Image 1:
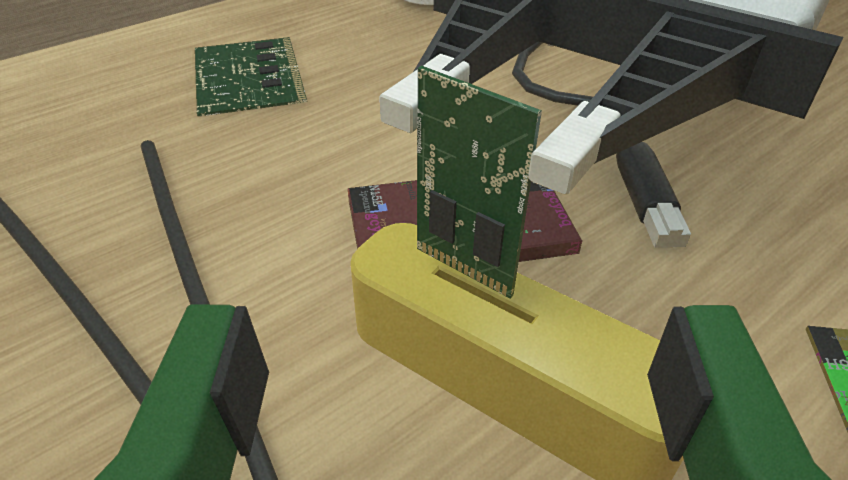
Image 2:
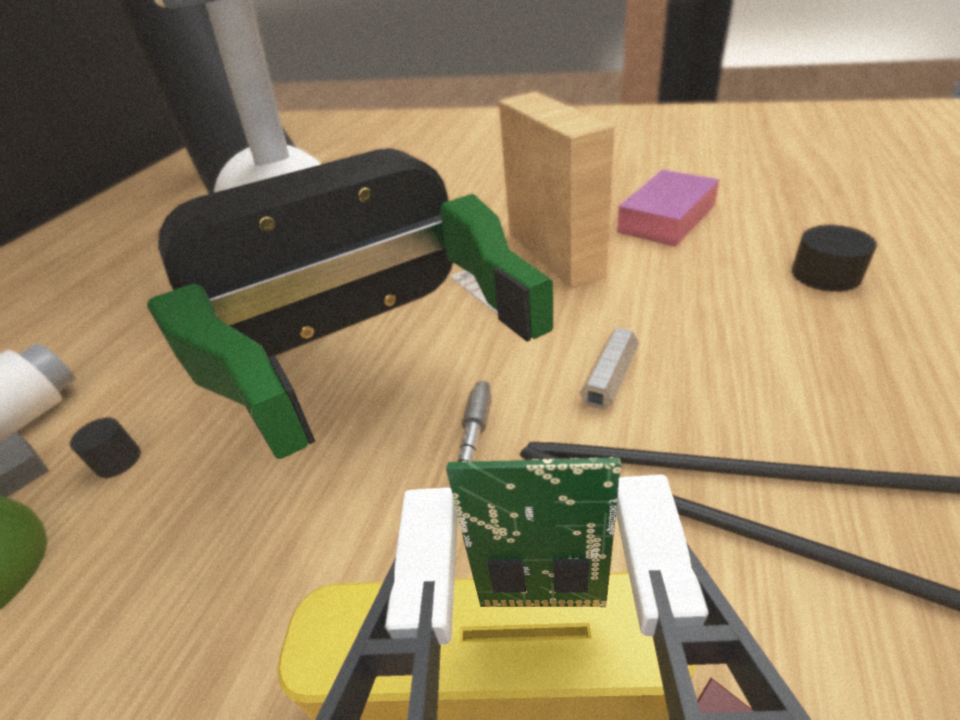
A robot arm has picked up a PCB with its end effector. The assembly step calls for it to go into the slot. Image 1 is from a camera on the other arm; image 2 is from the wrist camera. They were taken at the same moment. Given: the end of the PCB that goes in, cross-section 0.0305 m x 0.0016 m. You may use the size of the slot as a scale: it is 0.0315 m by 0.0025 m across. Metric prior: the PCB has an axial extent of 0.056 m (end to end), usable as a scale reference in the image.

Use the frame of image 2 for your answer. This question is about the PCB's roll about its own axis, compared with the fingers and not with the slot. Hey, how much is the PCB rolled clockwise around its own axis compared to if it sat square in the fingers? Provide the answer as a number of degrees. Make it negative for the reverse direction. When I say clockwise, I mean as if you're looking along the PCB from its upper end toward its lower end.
3
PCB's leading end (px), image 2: (542, 604)
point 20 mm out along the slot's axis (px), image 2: (519, 596)
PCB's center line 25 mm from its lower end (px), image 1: (468, 200)

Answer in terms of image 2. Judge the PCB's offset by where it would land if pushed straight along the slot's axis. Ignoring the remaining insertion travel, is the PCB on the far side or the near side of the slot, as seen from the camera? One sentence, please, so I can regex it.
It is on the far side.

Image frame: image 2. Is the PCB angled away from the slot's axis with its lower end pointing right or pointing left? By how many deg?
0 deg
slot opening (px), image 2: (524, 632)
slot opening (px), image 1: (483, 293)
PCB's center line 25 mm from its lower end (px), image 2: (538, 551)
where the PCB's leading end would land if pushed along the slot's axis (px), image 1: (462, 292)

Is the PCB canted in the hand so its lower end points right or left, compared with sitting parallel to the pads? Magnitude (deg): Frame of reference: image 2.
0 deg
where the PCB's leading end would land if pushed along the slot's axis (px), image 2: (543, 618)

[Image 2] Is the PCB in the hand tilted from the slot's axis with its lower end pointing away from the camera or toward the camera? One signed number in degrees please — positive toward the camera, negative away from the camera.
0
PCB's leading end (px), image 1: (463, 271)
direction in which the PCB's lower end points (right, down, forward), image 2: [0.10, 0.75, 0.66]

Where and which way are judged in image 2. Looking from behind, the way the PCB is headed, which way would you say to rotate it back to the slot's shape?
Counterclockwise.

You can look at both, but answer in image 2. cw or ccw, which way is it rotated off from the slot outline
cw
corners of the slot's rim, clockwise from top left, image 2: (462, 629), (587, 625), (588, 636), (462, 639)
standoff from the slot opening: 8 mm
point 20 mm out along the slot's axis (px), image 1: (488, 241)
